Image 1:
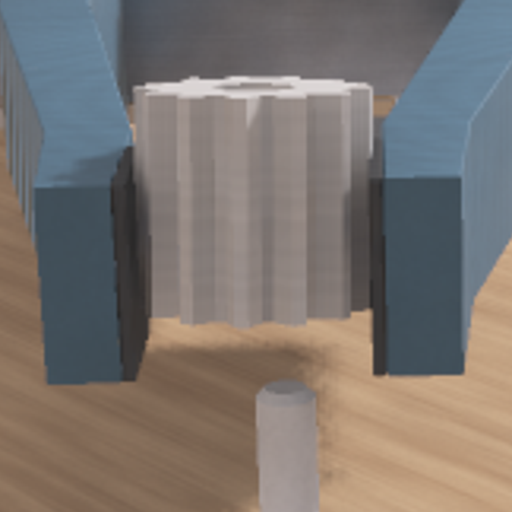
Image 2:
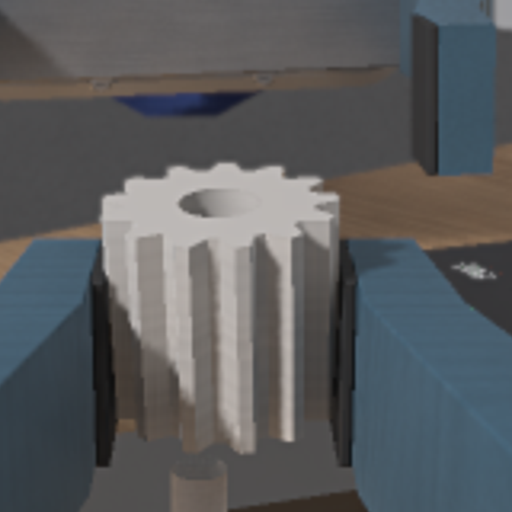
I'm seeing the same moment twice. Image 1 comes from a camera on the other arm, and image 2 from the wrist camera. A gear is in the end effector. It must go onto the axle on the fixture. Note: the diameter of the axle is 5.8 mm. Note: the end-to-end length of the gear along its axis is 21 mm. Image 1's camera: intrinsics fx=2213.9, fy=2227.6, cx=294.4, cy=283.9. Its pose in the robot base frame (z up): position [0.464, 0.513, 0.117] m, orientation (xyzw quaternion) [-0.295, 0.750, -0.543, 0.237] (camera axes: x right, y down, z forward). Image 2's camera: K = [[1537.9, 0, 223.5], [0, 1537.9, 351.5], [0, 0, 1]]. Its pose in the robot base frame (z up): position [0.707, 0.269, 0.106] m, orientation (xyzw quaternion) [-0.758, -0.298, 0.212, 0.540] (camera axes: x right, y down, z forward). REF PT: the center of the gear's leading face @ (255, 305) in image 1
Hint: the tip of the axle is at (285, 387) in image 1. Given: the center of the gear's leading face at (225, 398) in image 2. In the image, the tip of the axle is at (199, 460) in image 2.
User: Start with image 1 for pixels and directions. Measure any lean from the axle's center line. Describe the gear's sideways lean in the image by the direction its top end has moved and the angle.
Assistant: Right, 2°
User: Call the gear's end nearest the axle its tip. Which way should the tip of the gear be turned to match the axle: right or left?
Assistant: Right
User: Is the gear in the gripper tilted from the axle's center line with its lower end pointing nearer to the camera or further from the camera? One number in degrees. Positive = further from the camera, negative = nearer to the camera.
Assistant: -7
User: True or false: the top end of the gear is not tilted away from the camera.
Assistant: False
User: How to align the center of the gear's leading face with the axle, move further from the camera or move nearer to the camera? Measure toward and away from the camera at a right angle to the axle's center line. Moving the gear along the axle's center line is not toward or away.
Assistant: Nearer
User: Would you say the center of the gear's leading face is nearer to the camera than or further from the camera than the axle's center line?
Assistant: Further
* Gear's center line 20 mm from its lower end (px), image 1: (253, 94)
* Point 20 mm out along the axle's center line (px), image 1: (277, 183)
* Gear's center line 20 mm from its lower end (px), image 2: (219, 209)
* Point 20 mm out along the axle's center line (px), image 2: (197, 273)
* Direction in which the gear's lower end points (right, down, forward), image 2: [0.03, 0.90, 0.44]
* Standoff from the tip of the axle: 7.6 mm
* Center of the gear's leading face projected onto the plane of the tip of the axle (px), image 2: (225, 468)
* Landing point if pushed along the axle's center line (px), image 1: (258, 380)
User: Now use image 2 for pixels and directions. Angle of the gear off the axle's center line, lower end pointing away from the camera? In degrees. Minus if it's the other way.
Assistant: +7
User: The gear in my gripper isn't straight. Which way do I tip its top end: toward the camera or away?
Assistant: Away from the camera.
